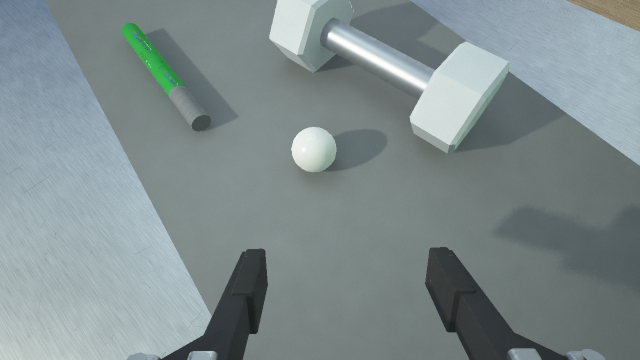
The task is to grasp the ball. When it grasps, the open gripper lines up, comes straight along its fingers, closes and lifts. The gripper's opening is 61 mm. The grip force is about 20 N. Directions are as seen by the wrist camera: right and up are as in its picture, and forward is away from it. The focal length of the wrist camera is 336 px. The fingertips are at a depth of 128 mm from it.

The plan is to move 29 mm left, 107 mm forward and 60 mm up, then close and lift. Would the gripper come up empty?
Yes.

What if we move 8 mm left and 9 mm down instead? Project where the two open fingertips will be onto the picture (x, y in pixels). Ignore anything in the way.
(244, 292) and (404, 290)

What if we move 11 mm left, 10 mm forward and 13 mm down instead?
(243, 292) and (392, 291)
